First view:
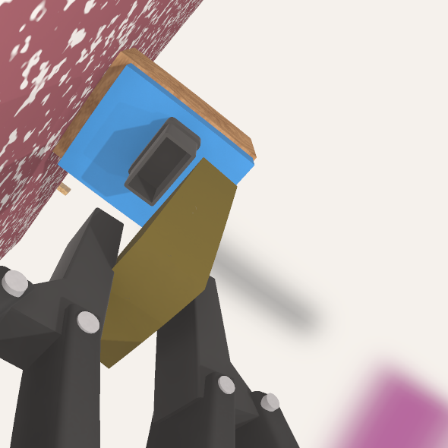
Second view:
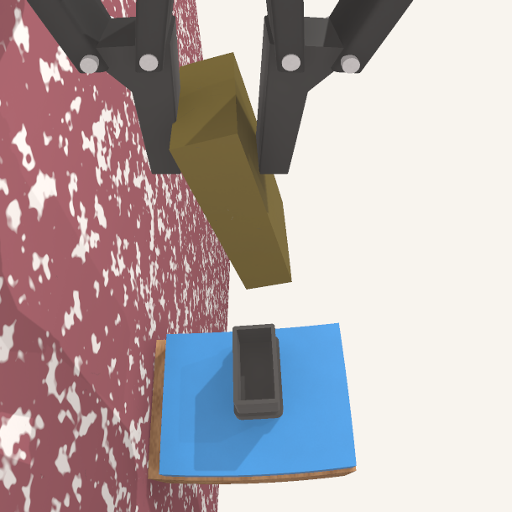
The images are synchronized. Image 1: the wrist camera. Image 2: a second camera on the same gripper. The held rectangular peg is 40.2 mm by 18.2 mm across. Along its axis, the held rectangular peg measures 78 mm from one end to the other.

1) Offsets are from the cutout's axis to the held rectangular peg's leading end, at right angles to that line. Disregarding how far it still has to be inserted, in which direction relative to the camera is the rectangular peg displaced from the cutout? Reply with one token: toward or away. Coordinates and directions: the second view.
away
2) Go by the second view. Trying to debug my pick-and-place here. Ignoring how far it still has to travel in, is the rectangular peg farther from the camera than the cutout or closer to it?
Farther
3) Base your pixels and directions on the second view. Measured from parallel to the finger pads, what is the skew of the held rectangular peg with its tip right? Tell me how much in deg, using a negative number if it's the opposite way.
17
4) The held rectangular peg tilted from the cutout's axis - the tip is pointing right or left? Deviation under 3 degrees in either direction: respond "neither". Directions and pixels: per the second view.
Right
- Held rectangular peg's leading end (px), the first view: (189, 205)
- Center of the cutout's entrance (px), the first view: (158, 170)
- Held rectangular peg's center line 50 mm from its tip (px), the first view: (155, 260)
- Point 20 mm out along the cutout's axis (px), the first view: (154, 183)
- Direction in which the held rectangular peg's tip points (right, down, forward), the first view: [0.27, -0.22, 0.94]
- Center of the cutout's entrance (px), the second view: (255, 363)
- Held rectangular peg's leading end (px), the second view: (265, 243)
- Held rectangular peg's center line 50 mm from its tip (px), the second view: (232, 161)
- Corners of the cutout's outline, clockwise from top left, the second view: (236, 329), (270, 327), (275, 398), (237, 400)
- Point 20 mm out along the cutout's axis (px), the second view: (252, 350)
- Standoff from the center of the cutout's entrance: 75.7 mm
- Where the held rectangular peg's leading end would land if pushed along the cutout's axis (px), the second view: (270, 318)
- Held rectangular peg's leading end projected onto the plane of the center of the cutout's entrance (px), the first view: (197, 149)
